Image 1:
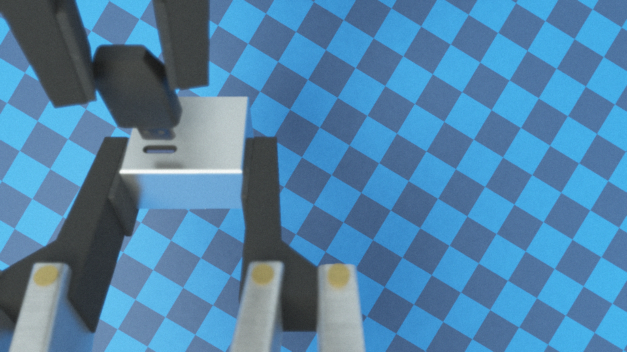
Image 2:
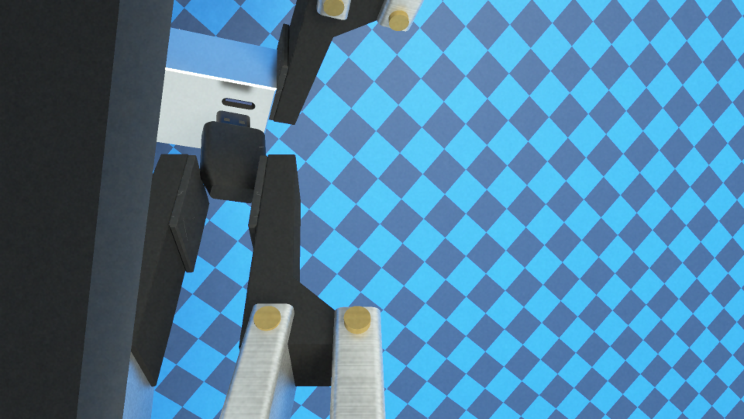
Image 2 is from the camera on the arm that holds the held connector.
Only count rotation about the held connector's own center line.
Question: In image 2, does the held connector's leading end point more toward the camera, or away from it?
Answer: Away
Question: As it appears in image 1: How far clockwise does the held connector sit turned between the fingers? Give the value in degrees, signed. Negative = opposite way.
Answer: 20
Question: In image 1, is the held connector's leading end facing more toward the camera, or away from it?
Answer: Away
